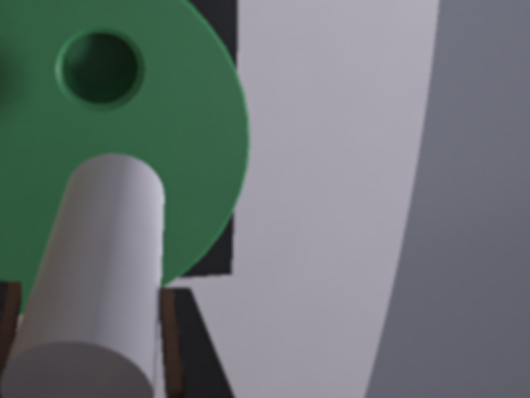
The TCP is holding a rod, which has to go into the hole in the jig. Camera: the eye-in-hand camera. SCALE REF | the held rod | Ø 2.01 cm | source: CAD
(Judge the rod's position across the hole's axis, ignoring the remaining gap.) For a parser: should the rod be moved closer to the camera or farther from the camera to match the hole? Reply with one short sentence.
It should be moved closer to the camera.

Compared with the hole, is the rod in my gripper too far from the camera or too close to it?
It's too far from the camera.

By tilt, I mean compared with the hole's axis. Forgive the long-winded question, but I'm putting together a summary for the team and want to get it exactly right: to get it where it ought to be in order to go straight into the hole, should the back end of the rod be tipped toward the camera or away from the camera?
Toward

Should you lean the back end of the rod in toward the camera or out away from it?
toward

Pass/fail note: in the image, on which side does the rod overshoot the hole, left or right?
Right

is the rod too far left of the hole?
no

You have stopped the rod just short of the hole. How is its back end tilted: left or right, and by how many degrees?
Left, 6°
